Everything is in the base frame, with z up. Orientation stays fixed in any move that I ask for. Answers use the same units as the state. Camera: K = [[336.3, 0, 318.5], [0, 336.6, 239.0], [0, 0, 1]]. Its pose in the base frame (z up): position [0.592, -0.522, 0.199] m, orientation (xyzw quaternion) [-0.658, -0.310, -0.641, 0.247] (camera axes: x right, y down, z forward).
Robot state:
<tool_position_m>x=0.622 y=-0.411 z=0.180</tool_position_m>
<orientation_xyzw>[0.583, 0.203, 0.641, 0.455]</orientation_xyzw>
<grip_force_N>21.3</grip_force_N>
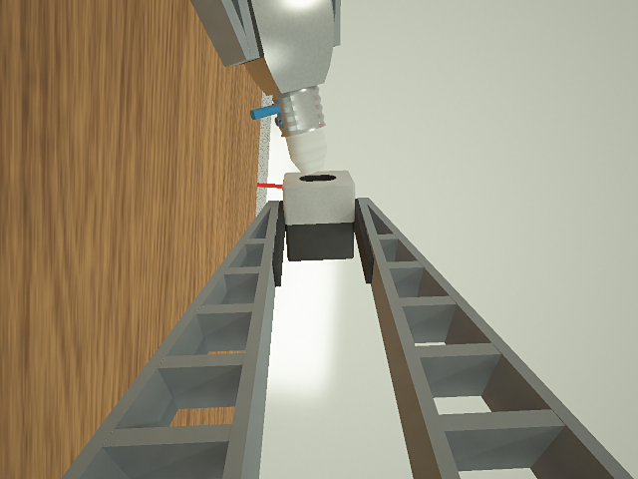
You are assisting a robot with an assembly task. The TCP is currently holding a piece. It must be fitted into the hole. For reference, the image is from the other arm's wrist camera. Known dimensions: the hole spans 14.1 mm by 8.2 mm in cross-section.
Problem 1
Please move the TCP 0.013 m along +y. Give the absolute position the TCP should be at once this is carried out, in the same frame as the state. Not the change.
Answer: x=0.622 y=-0.398 z=0.180
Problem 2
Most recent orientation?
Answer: [0.583, 0.203, 0.641, 0.455]
